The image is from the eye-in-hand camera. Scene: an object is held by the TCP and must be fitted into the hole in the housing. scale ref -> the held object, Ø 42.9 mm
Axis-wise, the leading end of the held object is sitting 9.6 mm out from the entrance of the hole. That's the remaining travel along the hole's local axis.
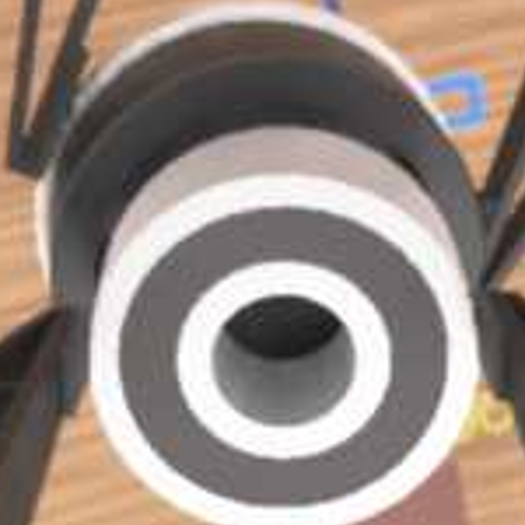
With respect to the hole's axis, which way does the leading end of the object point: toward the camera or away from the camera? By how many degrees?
2.4° away
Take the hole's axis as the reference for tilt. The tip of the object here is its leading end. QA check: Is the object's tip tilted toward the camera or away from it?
The tip is tilted 2.4° away from the camera.
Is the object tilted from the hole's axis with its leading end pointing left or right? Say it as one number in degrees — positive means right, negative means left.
7.2
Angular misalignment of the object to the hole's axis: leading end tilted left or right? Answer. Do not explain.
Right
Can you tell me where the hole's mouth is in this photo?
x=271, y=267
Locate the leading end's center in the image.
x=282, y=298
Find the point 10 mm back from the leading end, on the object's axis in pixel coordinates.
x=283, y=333
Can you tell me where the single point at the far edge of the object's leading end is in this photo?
x=335, y=451
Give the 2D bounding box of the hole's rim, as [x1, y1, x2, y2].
[95, 100, 442, 426]
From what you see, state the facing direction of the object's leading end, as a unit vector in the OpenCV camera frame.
[-0.02, -0.28, 0.96]
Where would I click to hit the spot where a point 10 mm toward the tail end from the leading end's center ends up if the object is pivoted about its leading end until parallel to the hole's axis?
x=294, y=333
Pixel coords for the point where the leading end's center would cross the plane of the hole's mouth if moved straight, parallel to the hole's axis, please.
x=271, y=268
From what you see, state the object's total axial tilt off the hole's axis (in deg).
7.5
